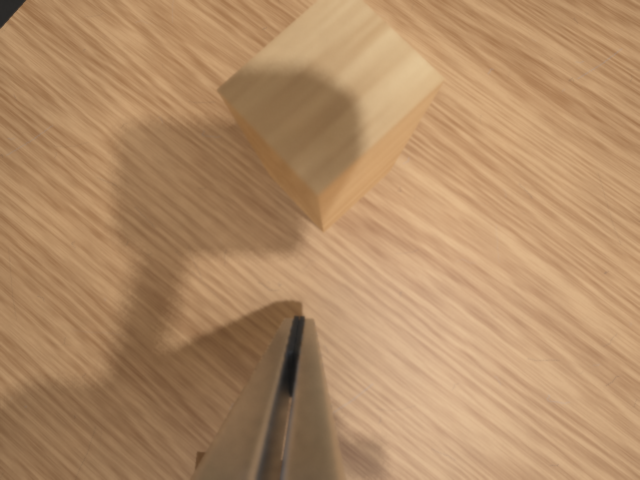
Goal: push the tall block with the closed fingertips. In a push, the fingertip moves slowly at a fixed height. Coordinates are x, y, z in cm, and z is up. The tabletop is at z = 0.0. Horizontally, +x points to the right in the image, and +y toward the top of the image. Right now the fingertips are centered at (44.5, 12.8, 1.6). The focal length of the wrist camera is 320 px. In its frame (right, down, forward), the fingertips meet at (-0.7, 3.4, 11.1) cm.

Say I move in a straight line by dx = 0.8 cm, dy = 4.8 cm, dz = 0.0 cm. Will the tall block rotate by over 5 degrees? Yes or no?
No
